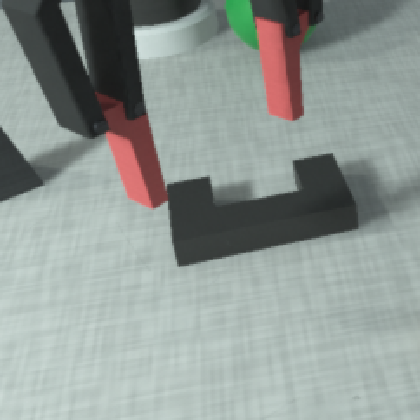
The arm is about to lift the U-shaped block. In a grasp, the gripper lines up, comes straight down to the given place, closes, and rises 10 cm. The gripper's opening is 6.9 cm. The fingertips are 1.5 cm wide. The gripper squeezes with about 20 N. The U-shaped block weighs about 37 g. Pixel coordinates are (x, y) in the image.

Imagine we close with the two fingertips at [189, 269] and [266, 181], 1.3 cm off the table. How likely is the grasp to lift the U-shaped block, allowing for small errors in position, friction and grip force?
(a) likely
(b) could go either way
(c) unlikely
b
